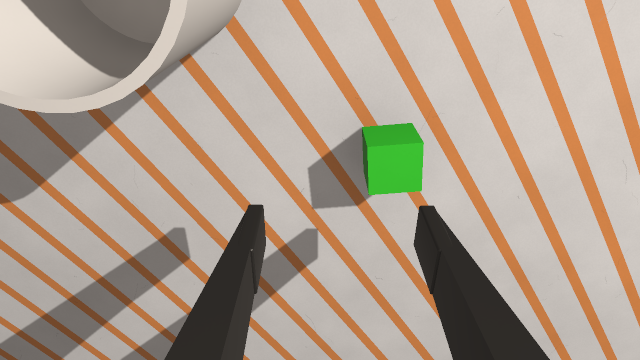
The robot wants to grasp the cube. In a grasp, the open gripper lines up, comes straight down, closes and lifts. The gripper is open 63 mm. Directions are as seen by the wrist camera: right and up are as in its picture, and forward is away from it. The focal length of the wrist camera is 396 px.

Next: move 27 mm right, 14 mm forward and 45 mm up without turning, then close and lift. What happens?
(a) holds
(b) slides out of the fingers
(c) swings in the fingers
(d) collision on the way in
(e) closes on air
a

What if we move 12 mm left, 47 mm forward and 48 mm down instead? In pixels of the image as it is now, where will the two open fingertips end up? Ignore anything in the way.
[254, 304] and [372, 304]

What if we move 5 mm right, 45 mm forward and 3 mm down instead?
[286, 220] and [404, 221]
